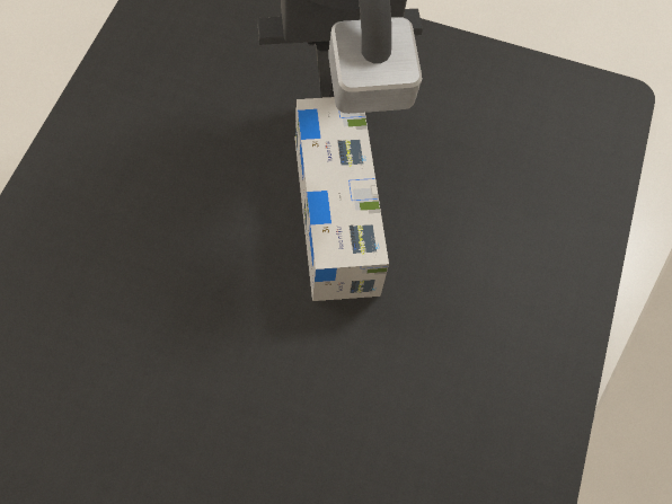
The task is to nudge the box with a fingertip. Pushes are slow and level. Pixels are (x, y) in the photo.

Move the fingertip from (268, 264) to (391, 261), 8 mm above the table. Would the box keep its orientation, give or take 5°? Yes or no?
No
